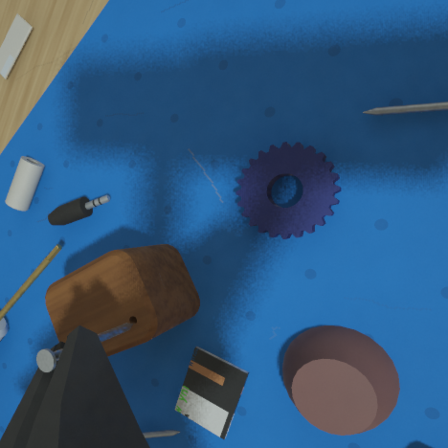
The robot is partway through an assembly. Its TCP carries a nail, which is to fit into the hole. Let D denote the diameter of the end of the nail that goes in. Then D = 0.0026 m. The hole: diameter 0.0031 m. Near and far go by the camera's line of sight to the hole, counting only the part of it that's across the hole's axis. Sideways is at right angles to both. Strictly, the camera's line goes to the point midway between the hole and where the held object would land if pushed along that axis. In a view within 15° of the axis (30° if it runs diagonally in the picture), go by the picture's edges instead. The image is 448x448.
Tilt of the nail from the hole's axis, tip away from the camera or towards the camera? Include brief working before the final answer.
If it were straight, the nail would be seen about 34° from end-on
It's seen about 31° from end-on
Its back end leans 34 - 31 = 3° towards the camera, so its tip points away from the camera
Answer: away

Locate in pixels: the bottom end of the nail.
(132, 324)

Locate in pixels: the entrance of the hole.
(133, 320)

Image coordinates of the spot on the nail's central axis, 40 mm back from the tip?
(61, 353)

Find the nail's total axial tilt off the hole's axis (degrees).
2 deg
